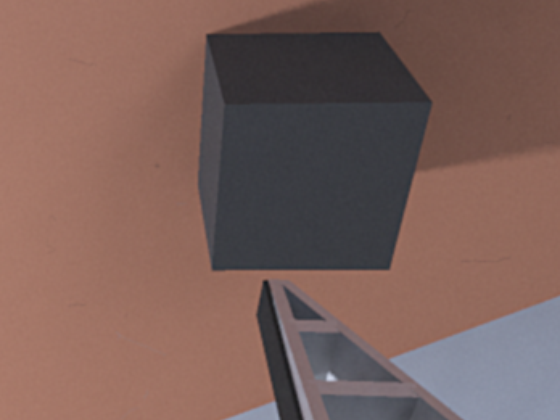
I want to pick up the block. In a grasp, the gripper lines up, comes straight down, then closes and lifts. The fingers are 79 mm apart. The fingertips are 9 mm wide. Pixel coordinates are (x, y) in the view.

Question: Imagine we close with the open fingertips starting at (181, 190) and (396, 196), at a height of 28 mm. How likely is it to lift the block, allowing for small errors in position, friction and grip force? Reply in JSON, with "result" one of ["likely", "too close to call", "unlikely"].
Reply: {"result": "likely"}
